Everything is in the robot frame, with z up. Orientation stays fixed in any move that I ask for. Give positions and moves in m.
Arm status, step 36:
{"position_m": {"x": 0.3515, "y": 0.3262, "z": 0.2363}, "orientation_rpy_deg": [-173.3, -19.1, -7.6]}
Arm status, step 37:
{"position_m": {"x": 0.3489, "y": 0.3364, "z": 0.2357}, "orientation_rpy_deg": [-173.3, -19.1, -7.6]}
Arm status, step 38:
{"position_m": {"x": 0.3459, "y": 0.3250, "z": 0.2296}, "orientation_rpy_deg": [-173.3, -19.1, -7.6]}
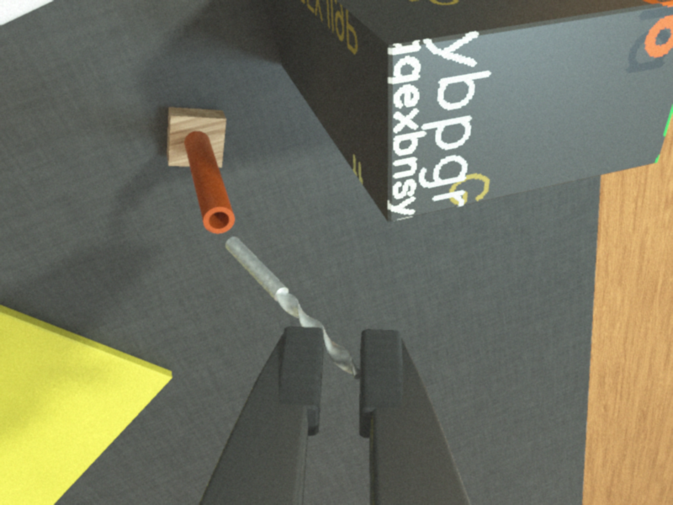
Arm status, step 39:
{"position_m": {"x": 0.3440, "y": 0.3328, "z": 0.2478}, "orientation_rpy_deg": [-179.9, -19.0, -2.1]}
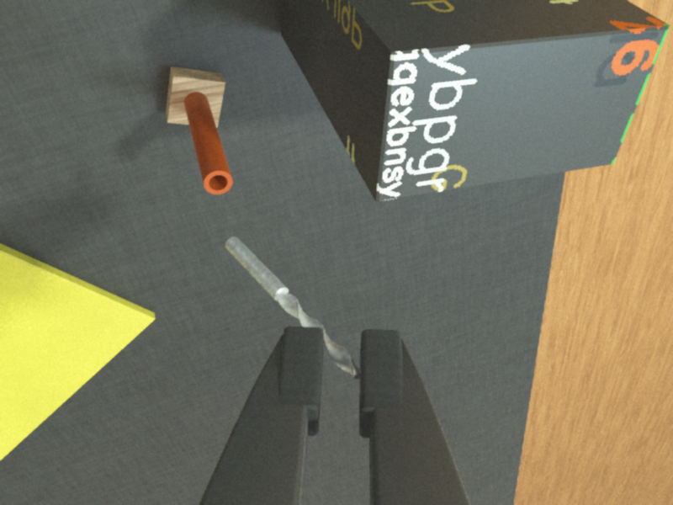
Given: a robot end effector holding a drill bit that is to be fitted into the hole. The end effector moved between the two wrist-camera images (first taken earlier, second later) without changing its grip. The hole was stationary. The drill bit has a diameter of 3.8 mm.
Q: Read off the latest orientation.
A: [-179.9, -19.0, -2.1]
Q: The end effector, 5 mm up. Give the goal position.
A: {"x": 0.3440, "y": 0.3328, "z": 0.2528}
